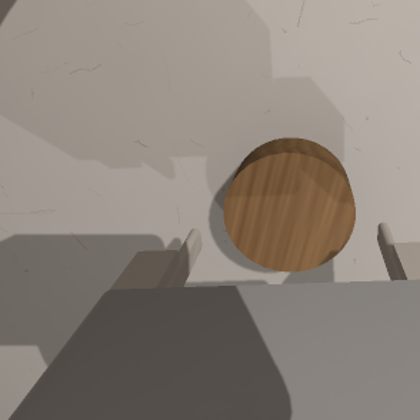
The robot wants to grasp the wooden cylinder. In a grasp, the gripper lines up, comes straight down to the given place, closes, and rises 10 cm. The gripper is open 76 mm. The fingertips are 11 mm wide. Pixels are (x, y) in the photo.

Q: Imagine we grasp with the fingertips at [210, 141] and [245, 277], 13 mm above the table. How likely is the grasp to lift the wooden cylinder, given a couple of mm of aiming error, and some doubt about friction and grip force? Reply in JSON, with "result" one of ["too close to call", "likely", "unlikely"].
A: {"result": "unlikely"}
